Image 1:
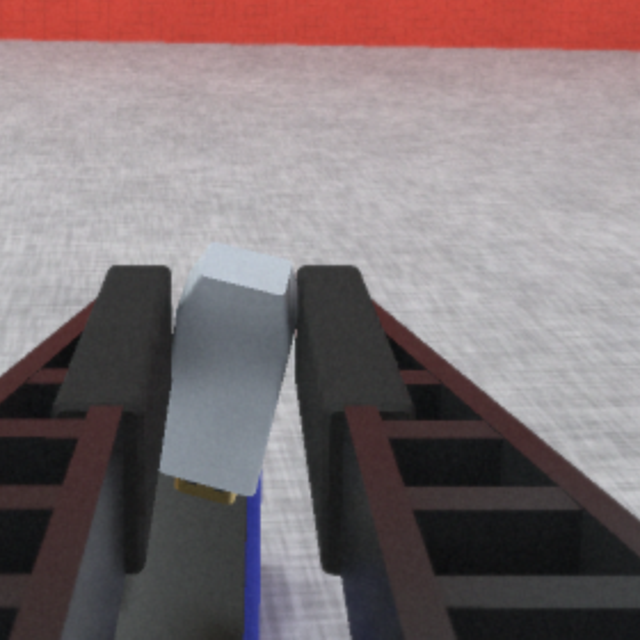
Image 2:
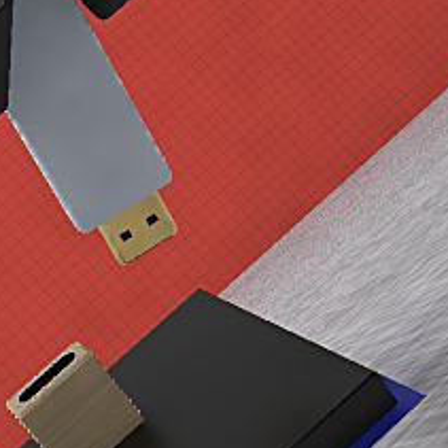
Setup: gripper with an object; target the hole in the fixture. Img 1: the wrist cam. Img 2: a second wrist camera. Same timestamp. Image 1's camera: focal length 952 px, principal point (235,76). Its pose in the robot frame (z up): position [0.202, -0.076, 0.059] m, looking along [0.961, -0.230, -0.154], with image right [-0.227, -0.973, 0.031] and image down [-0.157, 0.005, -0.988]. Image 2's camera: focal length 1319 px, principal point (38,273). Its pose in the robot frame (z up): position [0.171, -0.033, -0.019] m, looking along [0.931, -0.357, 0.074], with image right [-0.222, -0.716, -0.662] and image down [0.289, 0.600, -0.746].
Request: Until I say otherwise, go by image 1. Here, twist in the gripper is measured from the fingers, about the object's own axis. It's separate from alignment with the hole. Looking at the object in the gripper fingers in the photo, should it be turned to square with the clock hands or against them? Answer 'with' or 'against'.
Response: against

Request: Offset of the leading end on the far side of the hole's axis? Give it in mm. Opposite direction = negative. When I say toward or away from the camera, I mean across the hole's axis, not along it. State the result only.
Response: -5.7

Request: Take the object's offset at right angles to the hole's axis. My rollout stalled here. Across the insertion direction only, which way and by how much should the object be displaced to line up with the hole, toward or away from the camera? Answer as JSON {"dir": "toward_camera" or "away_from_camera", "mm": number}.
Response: {"dir": "away_from_camera", "mm": 5.7}

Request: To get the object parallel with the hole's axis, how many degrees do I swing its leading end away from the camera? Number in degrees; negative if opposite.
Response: -4

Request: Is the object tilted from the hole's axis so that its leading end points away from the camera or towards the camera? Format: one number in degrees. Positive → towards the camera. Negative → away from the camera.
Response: -4

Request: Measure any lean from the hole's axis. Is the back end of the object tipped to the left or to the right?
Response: right

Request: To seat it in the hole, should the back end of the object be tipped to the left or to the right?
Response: left

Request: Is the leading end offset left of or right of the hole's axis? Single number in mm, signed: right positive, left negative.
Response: +18.7

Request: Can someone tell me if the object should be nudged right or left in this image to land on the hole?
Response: It should be nudged left.

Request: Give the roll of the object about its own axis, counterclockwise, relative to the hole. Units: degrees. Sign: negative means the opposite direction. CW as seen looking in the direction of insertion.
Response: -10

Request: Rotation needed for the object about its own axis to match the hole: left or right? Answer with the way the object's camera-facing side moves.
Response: right

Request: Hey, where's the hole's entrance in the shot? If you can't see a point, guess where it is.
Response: (64,491)

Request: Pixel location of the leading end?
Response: (204,490)

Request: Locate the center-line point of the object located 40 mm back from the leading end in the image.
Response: (242,289)

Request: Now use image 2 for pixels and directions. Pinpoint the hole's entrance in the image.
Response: (47,377)

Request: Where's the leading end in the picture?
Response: (148,246)

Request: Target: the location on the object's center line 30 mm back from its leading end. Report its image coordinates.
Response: (26,34)

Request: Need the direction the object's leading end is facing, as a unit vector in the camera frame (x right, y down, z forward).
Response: [0.49, 0.78, 0.38]

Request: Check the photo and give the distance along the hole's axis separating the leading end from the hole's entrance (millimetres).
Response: 5.0 mm

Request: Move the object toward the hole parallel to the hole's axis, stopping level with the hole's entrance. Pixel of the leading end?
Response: (171,277)

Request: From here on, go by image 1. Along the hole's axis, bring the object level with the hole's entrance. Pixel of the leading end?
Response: (204,512)
